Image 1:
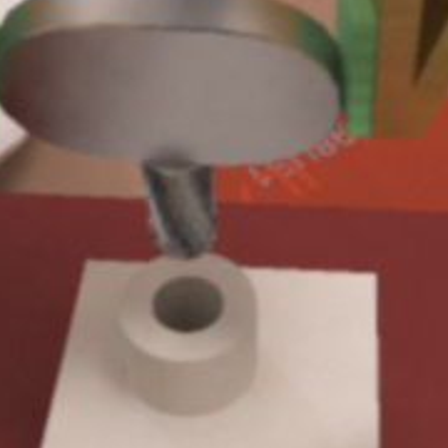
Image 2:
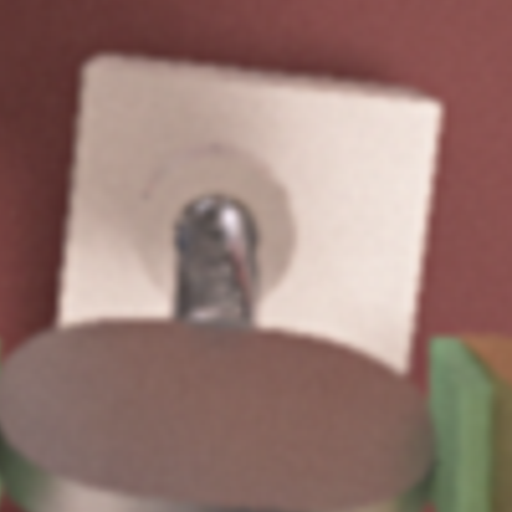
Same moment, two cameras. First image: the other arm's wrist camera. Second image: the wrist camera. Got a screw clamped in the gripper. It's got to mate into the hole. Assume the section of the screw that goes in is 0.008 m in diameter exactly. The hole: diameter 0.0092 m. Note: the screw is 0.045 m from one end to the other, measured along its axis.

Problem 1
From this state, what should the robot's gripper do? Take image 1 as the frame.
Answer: Swing the screw's back end 17° away from the viewer, pivoting on its tip. Move the screw 2 mm toward the viewer. Then slide it straight in.
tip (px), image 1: (184,232)
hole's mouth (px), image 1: (187,303)
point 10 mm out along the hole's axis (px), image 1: (184,249)
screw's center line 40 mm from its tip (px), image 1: (162,40)
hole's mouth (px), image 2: (216,236)
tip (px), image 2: (216,234)
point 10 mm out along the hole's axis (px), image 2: (216,255)
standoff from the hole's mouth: 10 mm
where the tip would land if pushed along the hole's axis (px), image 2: (216,216)
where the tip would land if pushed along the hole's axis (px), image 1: (187,290)
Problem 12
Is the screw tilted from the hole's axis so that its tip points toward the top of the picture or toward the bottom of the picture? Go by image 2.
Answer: up
